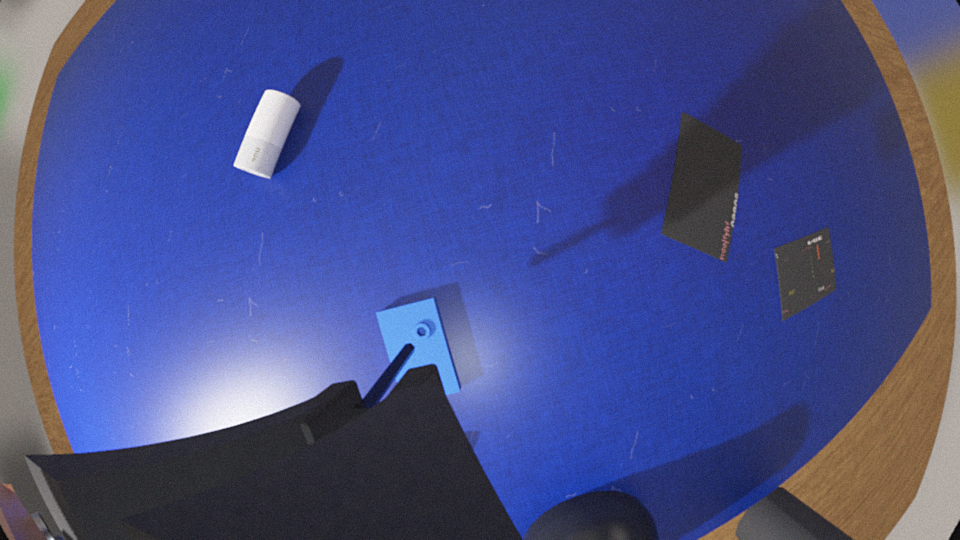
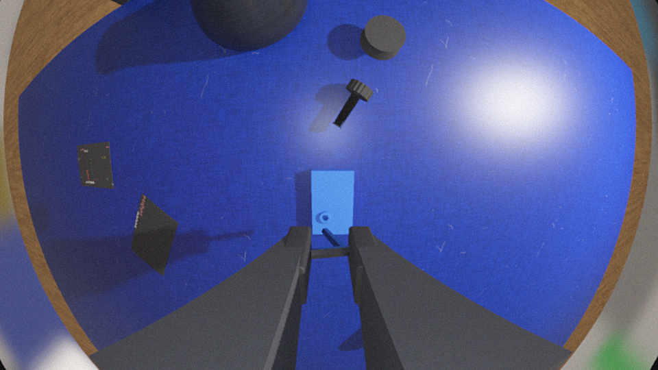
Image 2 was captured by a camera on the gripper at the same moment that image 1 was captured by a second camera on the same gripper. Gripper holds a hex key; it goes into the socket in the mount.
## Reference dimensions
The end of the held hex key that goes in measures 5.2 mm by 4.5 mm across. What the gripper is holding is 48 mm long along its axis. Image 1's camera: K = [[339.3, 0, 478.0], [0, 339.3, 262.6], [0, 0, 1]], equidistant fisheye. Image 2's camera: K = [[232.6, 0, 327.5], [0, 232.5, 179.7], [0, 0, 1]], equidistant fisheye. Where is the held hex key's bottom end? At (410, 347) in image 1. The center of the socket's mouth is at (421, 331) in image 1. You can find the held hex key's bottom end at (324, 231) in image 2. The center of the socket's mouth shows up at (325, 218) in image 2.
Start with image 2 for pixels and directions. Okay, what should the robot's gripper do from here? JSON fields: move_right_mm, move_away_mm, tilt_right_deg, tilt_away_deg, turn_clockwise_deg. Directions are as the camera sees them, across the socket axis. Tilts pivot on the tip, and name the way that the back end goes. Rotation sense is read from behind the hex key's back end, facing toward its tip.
{"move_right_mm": -0.2, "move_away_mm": 1.8, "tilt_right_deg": -12, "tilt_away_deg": 13, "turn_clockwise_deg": 0}
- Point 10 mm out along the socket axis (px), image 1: (417, 335)
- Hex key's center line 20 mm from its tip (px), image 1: (392, 371)
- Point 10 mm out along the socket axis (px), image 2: (324, 223)
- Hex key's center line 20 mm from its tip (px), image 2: (331, 238)
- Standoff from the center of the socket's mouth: 28 mm
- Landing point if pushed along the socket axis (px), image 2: (325, 216)
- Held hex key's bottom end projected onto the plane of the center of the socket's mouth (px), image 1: (421, 335)
